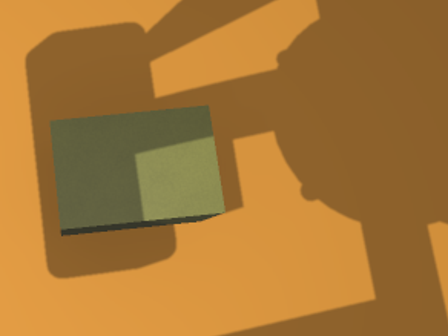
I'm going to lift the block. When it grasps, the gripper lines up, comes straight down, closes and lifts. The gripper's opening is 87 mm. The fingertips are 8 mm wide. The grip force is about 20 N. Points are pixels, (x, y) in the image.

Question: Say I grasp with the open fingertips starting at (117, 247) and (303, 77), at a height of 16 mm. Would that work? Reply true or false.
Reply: false
